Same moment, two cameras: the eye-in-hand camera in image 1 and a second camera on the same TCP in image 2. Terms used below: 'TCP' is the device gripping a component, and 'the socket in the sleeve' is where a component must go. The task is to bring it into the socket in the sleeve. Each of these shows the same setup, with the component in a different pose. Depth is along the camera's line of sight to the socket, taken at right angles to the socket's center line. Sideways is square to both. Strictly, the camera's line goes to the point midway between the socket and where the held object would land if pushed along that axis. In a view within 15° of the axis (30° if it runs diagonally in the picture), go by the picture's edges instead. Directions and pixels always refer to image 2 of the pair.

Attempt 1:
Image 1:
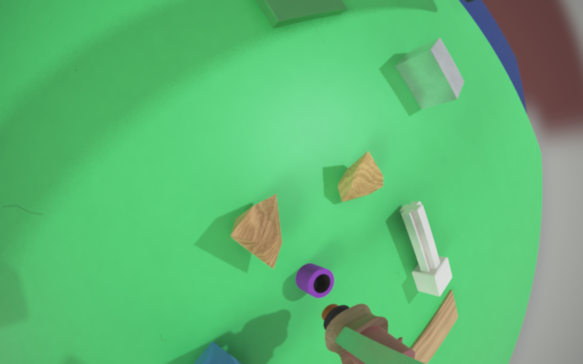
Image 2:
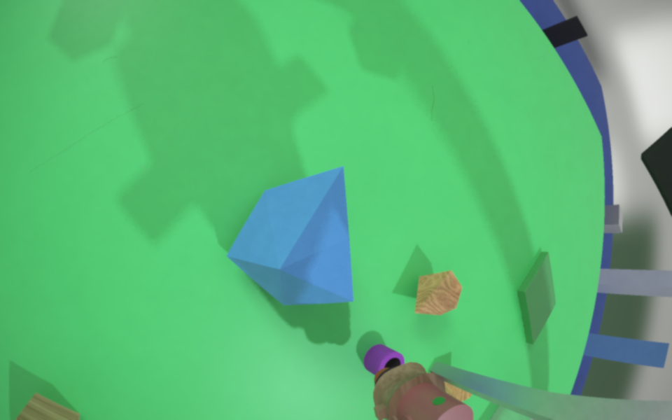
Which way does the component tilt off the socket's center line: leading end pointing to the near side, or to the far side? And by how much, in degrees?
9° to the far side
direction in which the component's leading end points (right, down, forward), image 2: [-0.31, 0.10, 0.95]
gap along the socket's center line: 10.7 mm

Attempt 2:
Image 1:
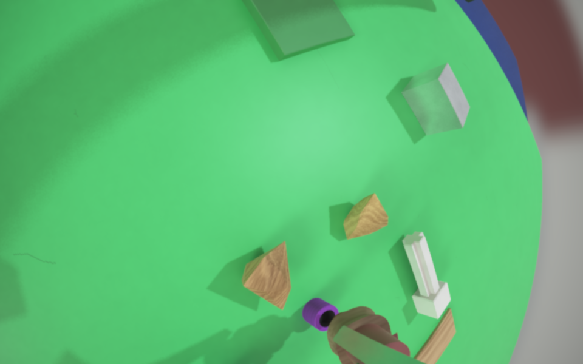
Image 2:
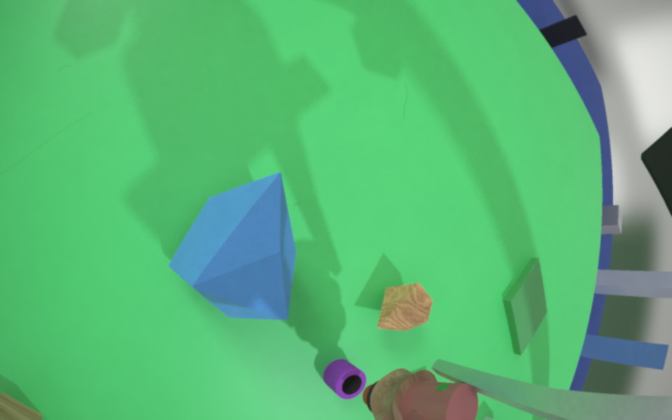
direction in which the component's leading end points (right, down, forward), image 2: [-0.52, 0.33, 0.79]
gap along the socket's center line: 12.5 mm

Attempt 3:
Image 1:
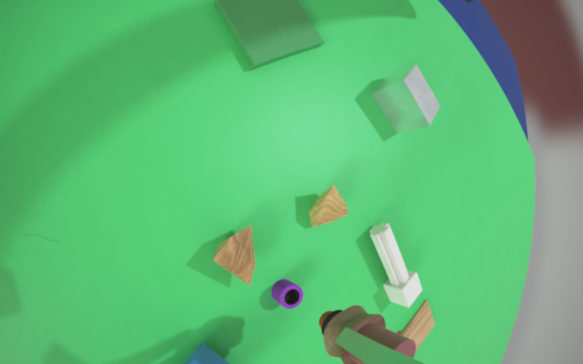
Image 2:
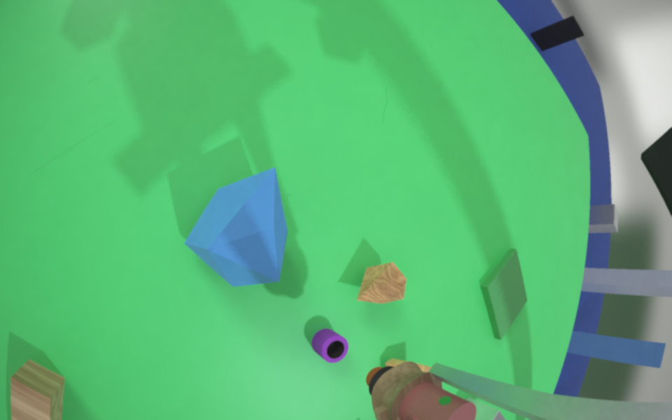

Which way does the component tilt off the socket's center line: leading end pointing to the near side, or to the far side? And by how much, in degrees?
0°
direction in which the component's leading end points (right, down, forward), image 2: [-0.46, 0.05, 0.89]
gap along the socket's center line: 40.4 mm

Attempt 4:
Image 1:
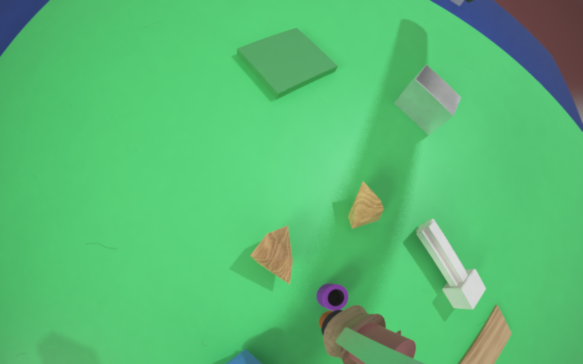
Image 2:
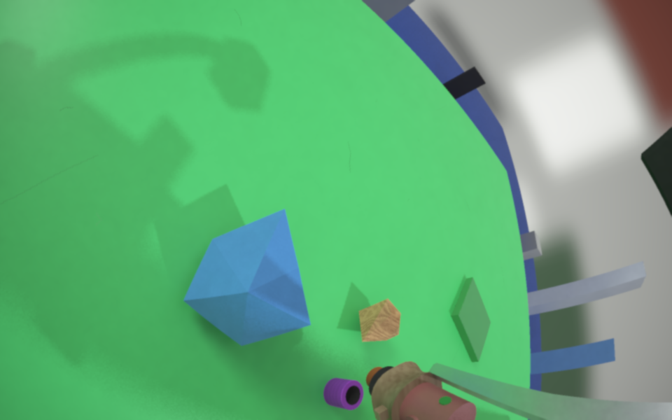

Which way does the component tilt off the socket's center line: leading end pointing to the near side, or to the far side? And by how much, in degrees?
8° to the far side
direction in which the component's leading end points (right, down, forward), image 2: [-0.46, 0.05, 0.89]
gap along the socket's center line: 24.7 mm
